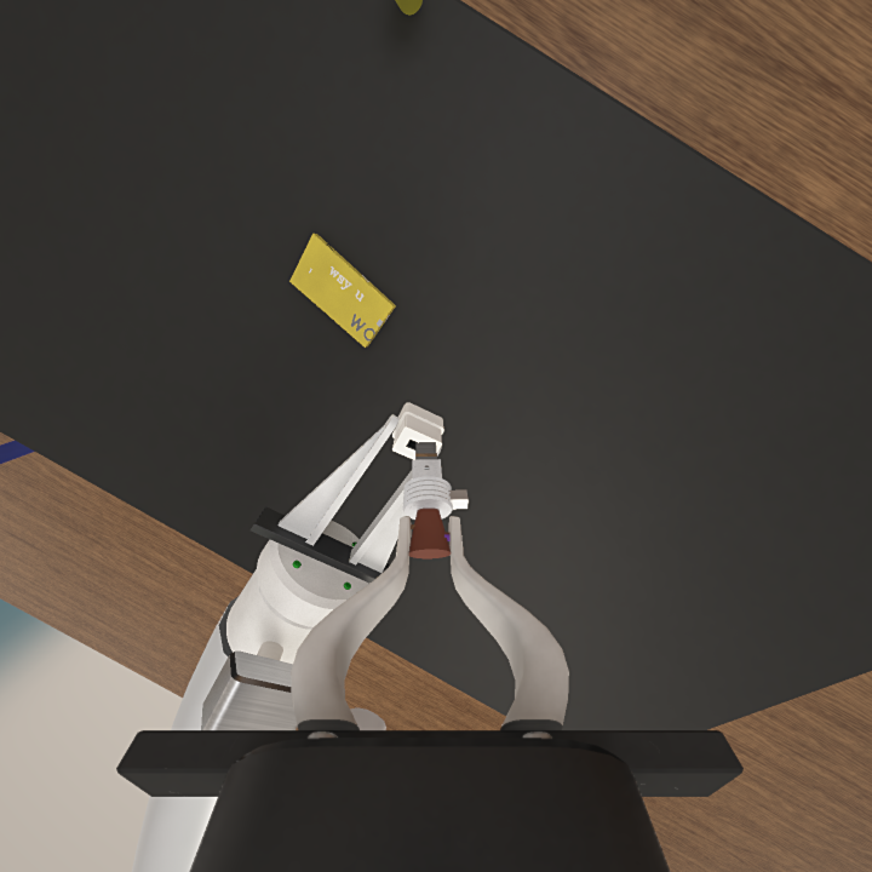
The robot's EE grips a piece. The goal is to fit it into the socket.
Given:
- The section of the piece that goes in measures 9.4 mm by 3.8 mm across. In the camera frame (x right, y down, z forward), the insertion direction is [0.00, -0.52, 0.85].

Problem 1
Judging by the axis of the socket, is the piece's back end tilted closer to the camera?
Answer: no

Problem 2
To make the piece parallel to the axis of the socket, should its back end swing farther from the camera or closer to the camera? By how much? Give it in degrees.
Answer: closer, 4°

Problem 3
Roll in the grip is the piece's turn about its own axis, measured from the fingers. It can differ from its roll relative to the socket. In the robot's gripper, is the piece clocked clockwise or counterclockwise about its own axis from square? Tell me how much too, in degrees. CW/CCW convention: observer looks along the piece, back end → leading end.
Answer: 0°

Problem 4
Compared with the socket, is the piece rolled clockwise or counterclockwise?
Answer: counterclockwise

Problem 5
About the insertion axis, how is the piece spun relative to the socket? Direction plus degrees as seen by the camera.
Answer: CCW 28°

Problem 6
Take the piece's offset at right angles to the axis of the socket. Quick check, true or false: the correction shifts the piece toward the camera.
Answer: False

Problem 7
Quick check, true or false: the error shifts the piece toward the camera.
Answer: True
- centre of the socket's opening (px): (417, 446)
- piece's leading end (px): (425, 445)
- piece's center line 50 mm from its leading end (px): (428, 529)
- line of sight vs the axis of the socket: 32°
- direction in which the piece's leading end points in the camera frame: [-0.03, -0.58, 0.81]
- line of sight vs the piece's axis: 36°
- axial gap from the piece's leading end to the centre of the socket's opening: 15 mm
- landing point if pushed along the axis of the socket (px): (426, 429)
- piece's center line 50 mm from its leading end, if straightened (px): (425, 522)
